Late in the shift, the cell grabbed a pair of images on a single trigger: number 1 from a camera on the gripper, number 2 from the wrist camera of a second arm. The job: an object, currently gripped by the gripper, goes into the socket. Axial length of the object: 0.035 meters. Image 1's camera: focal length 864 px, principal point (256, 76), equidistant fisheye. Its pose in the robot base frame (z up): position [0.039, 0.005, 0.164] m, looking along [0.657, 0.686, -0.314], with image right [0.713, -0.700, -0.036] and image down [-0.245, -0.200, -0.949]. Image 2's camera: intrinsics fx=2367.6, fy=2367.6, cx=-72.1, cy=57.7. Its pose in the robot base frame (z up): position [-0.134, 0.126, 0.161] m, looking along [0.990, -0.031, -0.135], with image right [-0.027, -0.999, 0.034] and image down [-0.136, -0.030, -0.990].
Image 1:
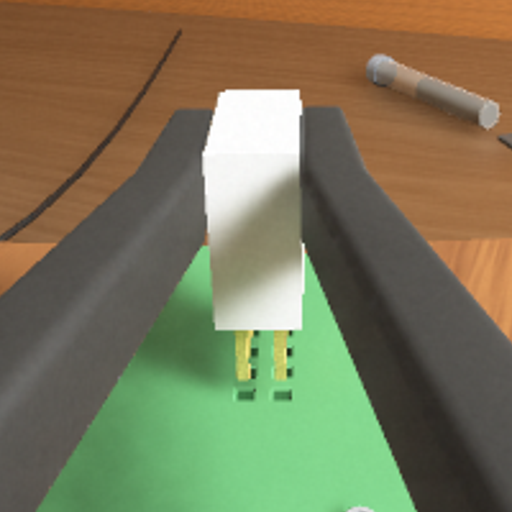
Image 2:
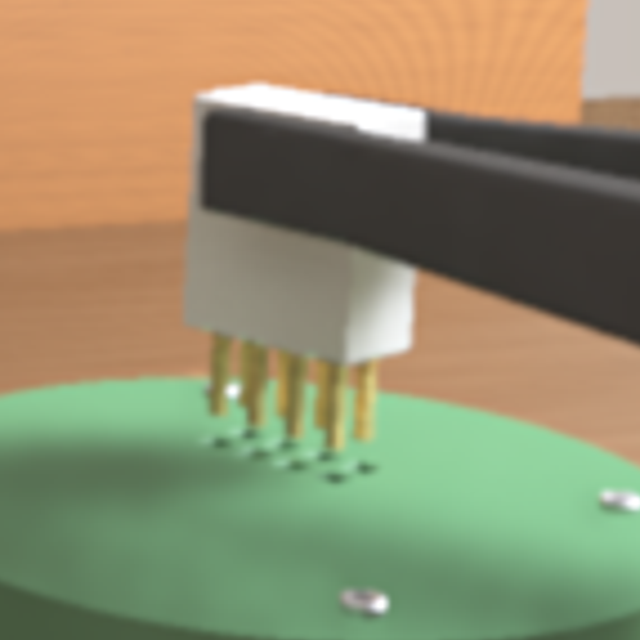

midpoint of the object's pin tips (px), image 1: (264, 344)
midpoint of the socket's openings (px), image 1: (265, 361)
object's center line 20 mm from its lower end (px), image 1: (259, 222)
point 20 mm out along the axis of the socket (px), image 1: (260, 242)
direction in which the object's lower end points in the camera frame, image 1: [0.04, 0.95, 0.31]
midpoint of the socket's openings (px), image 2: (288, 454)
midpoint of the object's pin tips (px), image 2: (289, 426)
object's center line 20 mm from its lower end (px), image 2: (299, 242)
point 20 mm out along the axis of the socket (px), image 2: (298, 271)
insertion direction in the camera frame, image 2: [-0.03, 0.99, 0.14]
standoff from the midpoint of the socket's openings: 3.1 mm
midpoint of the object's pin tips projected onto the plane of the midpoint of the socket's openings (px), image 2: (287, 454)
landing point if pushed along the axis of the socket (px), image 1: (265, 360)
